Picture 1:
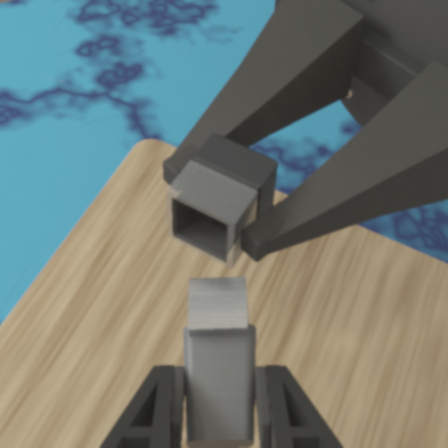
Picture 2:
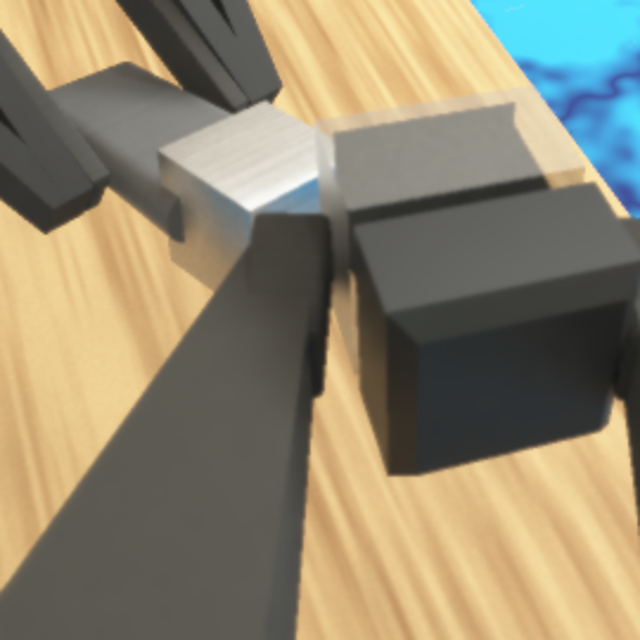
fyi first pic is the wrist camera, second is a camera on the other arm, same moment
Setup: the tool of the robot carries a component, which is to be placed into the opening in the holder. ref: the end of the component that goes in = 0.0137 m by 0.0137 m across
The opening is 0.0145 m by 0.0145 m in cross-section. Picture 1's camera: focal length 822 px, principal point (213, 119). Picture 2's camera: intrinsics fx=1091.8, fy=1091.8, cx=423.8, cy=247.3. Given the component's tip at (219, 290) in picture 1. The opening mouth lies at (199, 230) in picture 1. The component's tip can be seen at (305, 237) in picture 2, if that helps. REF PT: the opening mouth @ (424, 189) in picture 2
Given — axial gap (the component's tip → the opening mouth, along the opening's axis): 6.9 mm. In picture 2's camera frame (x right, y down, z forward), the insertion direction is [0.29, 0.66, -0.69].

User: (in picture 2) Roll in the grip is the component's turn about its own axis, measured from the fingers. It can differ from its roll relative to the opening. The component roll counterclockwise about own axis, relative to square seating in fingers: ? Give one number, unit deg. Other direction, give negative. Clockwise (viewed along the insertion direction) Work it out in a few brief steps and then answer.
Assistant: Across its tip, its midline runs from (253, 266) to (352, 210)
Square in the fingers, that would run from (254, 270) to (352, 206)
So it's rolled about 4° counterclockwise
Answer: 4
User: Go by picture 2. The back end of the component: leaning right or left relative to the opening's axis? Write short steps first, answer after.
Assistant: Tip at (305, 237)
30 mm back along its center line: (123, 119)
If it were straight, that would be at (250, 68)
The difference has a component of 132.4 px left
At about 8.79 px/mm, that's 132.4 / 8.79 = 15.1 mm
Its back end leans asin(15.1 / 30) = 30° that way, so its tip points right
Answer: left
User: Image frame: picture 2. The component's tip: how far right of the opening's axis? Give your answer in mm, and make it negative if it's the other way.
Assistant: -12.0
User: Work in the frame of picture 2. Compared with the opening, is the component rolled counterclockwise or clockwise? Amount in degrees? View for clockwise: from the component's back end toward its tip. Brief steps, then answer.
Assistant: Across its tip, its midline runs from (253, 266) to (352, 210)
Matched to the opening, that would run from (254, 270) to (352, 206)
So it's rolled about 5° counterclockwise
Answer: counterclockwise, 5°
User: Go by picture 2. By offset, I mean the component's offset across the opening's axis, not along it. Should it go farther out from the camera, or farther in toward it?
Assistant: Farther in toward the camera, 6.8 mm.
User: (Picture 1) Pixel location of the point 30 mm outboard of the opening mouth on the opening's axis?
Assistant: (130, 324)
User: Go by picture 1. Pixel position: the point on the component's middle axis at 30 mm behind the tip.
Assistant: (220, 411)
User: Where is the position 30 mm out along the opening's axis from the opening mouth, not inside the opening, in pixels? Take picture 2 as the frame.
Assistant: (344, 15)
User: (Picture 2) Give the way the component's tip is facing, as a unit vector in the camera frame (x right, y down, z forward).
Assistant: [0.73, 0.44, -0.51]
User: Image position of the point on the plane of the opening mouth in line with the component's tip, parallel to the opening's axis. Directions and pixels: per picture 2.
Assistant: (320, 286)
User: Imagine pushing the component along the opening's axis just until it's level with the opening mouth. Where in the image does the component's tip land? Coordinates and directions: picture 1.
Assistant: (233, 270)
